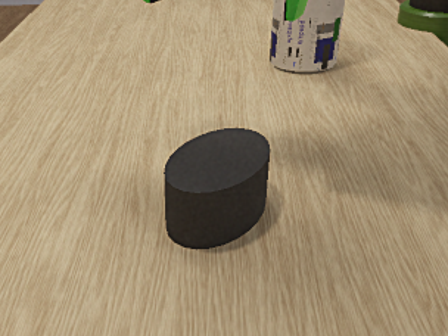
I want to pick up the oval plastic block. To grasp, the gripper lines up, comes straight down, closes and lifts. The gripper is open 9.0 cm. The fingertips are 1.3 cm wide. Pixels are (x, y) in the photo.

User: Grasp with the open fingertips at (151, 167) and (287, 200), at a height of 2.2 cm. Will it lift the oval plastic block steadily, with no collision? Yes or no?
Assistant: Yes
